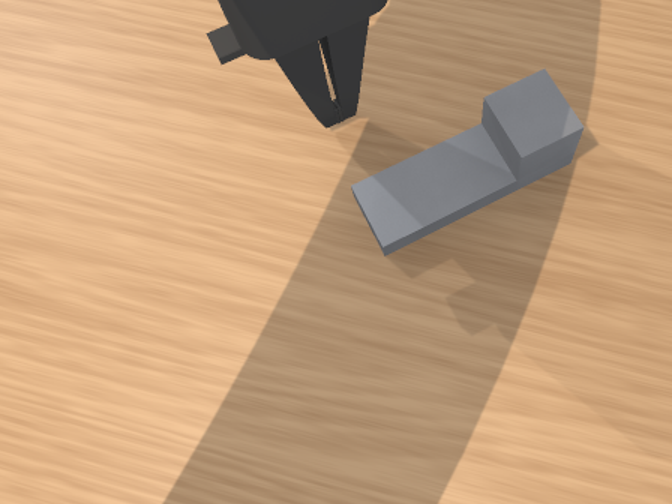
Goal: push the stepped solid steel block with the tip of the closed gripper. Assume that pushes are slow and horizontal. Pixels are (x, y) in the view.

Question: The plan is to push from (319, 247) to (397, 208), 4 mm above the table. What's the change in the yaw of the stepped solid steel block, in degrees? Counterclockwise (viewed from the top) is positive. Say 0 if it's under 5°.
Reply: 0
